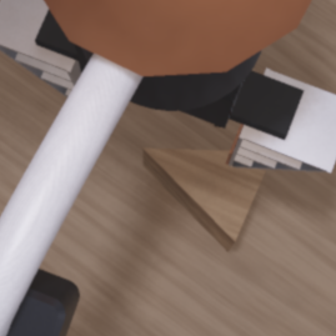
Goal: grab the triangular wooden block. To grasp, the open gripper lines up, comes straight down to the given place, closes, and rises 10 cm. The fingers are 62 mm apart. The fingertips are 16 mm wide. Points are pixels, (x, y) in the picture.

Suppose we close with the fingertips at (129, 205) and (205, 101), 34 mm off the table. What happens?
It's held firmly, and lifts cleanly.
